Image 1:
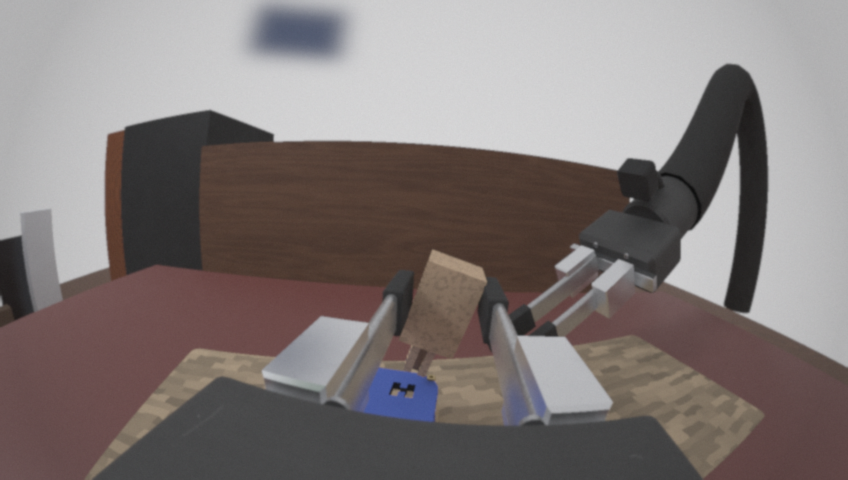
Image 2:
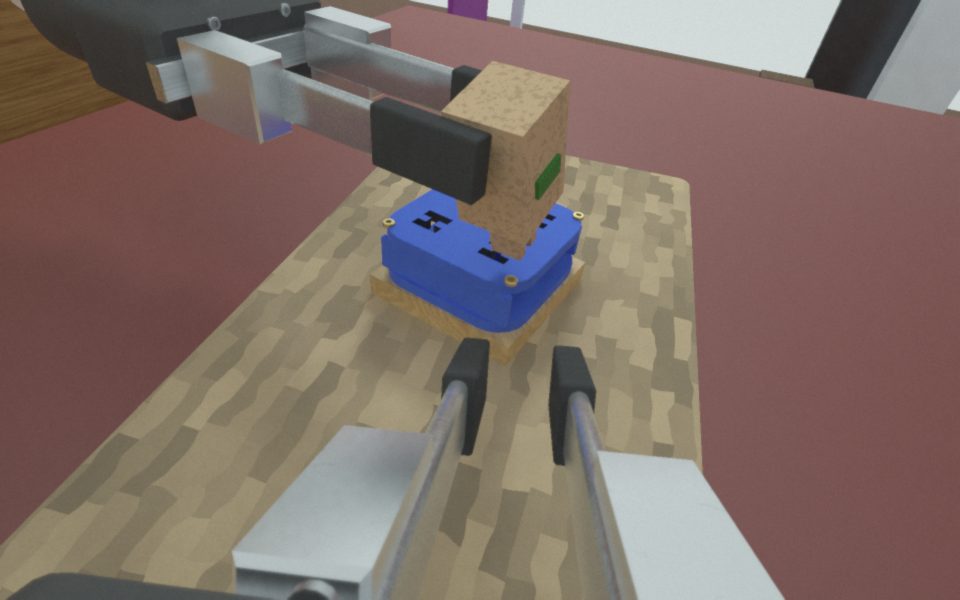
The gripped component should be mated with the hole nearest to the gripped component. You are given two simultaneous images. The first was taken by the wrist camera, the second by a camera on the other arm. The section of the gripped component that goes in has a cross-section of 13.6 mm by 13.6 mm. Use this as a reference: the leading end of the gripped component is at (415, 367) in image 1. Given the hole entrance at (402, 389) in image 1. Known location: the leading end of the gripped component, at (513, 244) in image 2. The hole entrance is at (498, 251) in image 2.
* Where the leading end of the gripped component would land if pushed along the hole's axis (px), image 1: (414, 382)
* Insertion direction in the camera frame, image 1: [-0.06, 0.98, 0.17]
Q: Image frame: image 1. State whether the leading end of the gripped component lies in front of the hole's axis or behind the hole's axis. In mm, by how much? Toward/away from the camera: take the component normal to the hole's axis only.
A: 8.7 mm behind
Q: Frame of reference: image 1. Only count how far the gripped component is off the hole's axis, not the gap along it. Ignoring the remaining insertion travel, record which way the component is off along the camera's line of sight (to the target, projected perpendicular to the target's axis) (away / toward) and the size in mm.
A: Away, 8.7 mm
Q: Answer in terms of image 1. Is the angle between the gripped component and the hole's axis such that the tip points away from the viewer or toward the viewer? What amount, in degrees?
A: 2.8° away
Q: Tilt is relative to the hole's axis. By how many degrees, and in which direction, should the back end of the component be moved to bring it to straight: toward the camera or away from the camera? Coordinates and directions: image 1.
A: 2.8°, away from the camera
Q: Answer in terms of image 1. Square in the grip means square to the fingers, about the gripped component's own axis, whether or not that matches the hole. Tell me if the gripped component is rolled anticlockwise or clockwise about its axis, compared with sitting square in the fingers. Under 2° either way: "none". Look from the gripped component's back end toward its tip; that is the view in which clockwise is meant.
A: none
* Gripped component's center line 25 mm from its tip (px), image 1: (429, 334)
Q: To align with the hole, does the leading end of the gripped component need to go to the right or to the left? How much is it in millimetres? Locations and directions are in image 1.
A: 6.8 mm left
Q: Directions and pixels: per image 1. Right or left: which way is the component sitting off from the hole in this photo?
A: right
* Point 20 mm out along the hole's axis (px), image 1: (403, 361)
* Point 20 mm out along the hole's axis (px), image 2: (503, 211)
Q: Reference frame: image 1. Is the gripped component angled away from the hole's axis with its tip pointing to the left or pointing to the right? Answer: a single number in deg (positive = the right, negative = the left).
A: -16.0
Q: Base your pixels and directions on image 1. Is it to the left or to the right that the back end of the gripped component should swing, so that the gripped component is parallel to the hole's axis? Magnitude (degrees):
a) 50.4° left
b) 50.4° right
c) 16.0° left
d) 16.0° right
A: c
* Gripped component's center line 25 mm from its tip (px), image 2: (511, 200)
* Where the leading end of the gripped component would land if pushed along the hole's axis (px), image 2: (510, 265)
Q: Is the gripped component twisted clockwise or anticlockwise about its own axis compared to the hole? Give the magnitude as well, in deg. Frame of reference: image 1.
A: 2.1° anticlockwise
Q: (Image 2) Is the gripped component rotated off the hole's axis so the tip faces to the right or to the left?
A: Right
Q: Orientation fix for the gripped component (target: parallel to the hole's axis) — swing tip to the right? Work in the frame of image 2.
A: No
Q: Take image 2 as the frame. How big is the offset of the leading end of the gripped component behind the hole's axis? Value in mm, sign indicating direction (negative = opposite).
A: -9.2
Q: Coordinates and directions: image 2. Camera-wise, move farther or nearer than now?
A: Farther
